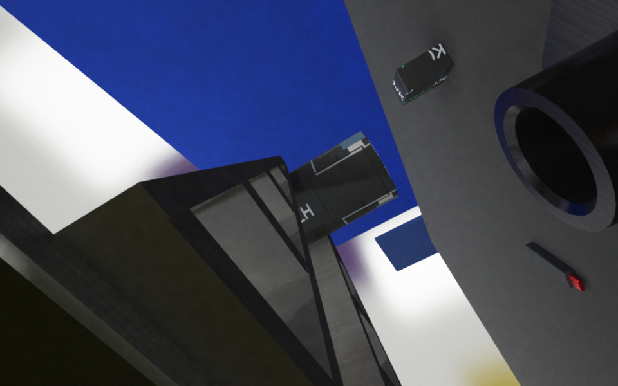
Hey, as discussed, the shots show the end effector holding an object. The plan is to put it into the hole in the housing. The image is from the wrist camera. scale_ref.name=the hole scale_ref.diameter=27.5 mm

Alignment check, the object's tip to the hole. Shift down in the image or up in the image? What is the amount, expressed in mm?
down, 21.0 mm

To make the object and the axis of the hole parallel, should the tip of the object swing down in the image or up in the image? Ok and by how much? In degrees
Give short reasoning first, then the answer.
Tip at (379, 163)
30 mm back along its center line: (305, 205)
If it were straight, that would be at (304, 203)
The difference has a component of 1.9 px down in the image
At about 2.76 px/mm, that's 1.9 / 2.76 = 0.7 mm
Its back end leans asin(0.7 / 30) = 1° that way, so its tip points up in the image
=> down, 1°

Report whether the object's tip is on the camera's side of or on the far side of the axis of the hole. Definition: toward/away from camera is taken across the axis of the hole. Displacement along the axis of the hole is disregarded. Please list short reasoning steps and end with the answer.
Tip at (379, 163), hole at (543, 160)
Gap along the axis ≈ 34.2 mm
Pushed straight in, it lands at (475, 112)
Its miss has a component of 33.1 px away from the camera
Scale that way ≈ 1.48 px/mm
Offset = 33.1 / 1.48 = 22.4 mm
=> far side
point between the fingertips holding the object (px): (297, 195)
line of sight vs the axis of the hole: 67°
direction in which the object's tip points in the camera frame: [0.85, -0.49, -0.17]
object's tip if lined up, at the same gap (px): (418, 222)
